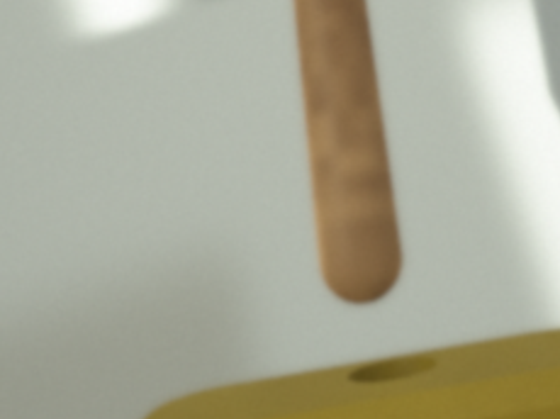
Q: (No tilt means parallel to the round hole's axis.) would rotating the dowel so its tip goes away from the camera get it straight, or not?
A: yes
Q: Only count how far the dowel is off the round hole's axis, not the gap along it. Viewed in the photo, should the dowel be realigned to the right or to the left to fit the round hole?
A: Right
